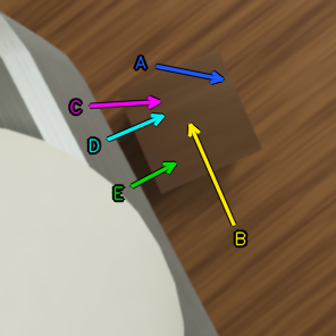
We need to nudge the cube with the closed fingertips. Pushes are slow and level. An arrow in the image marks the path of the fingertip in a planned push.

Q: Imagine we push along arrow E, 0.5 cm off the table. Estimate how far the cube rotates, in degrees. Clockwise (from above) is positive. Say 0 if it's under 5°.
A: -13

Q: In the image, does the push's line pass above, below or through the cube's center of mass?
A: Below it

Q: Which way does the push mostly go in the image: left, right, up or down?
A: right
